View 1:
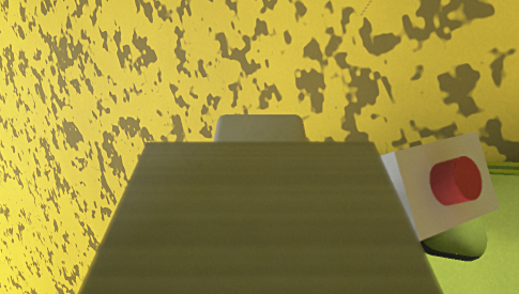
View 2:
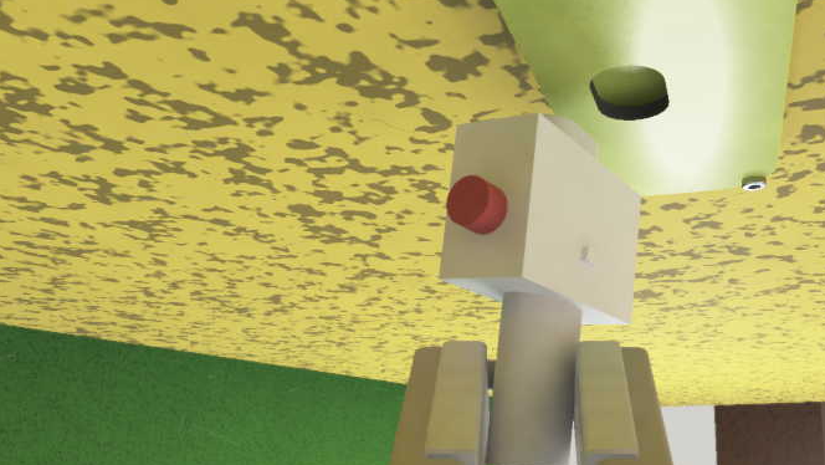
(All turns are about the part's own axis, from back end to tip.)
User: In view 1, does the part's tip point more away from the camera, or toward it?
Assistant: away
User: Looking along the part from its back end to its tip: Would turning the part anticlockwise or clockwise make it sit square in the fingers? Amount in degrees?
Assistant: 30° clockwise
